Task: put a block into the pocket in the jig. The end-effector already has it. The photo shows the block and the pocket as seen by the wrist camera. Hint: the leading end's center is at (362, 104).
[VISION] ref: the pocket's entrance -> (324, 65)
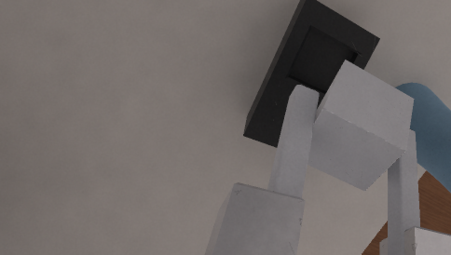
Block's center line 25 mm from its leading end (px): (349, 145)
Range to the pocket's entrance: 21.4 cm
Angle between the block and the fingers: 13°
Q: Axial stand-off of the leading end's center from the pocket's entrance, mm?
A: Unclear when looking along the axis: roughly 64 to 86 mm. A look from the side would help.
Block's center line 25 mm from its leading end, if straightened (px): (380, 125)
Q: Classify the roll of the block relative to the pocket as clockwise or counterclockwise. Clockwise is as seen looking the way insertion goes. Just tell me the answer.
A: Counterclockwise
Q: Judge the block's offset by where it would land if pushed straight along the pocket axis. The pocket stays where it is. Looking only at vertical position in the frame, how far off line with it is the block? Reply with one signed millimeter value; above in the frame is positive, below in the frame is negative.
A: -1.1 mm
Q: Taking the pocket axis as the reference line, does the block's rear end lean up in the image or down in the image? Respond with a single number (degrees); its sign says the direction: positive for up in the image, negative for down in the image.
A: -21
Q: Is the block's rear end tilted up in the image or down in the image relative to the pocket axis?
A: Down
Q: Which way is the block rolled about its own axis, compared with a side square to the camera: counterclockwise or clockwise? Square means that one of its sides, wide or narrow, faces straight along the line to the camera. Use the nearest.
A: Clockwise
